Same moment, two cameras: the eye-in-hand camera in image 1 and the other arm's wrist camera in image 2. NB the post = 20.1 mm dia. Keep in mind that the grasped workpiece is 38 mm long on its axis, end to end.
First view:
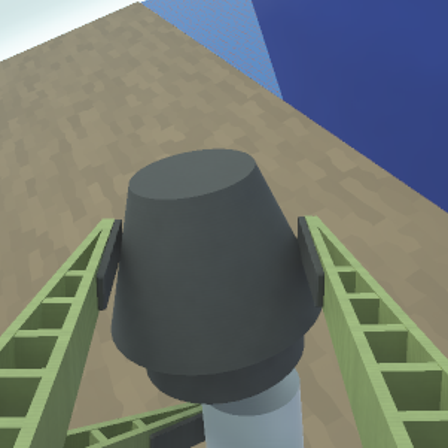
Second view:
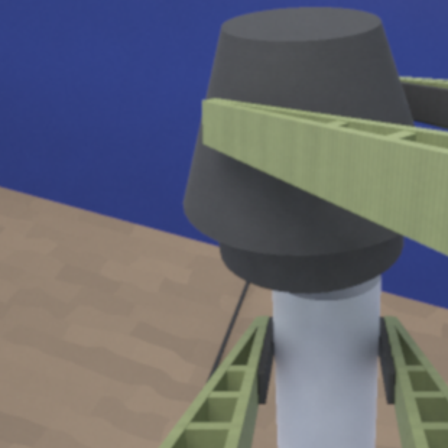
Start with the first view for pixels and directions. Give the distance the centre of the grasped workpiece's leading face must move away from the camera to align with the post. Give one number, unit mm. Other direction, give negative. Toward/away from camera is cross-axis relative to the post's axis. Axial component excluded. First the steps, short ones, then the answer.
The first view: leading end at (224, 348), post at (249, 381)
The second view: leading end at (311, 241), post at (326, 272)
Let g be the gap along the axis, d the offset away from the first view's camera, and s the offset to the right in the first view
s ≈ -4.4 mm
In the first view it looks 6.3 mm out along the axis: 0.81 g + 0.59 d + 0.01 s = 6.3
In the second view it looks -2.6 mm across the axis (right is positive): -0.79 d + 0.61 s = -2.6
Solving: g = 7.9 mm, d = -0.1 mm
So: 0.1

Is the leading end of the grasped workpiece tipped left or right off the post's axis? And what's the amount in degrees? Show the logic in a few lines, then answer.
Leading end at (224, 348)
30 mm back along its center line: (199, 210)
If it were straight, that would be at (211, 207)
The difference has a component of 12.9 px left
At about 5.3 px/mm, that's 12.9 / 5.3 = 2.4 mm
Its tail end leans asin(2.4 / 30) = 5° that way, so its leading end points right
So: right, 5 deg
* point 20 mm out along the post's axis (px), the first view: (242, 291)
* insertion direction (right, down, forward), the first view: [0.09, 0.97, 0.22]
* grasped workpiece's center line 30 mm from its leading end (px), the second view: (303, 74)
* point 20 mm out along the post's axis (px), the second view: (326, 170)
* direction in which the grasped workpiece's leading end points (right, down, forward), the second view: [0.03, 0.90, 0.44]
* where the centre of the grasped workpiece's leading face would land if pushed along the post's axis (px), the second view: (312, 281)
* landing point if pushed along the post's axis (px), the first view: (228, 383)

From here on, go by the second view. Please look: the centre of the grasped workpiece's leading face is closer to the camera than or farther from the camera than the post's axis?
closer

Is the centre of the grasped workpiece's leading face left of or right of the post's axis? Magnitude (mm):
left, 2.6 mm

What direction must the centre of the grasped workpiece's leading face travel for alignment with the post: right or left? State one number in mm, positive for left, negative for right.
-2.6
